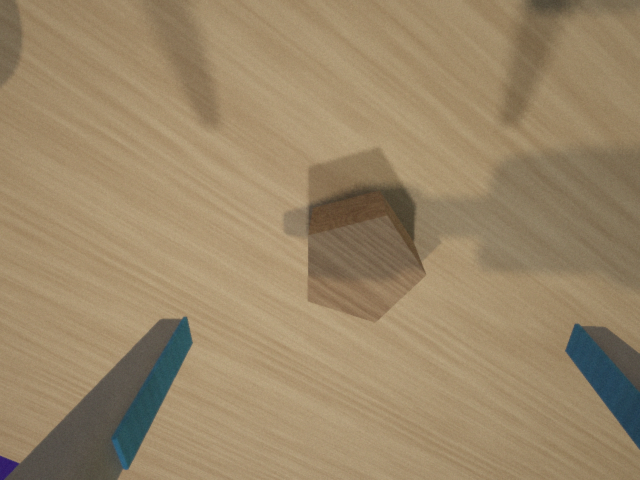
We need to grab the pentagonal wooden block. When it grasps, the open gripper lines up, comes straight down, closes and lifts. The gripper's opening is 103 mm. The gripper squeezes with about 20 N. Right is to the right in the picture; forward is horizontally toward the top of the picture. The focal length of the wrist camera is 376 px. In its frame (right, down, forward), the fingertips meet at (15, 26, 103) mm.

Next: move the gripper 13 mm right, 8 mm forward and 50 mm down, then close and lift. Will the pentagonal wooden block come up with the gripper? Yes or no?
Yes

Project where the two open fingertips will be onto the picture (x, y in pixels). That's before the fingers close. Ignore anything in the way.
(266, 230) and (539, 231)

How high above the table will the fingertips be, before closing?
20 mm
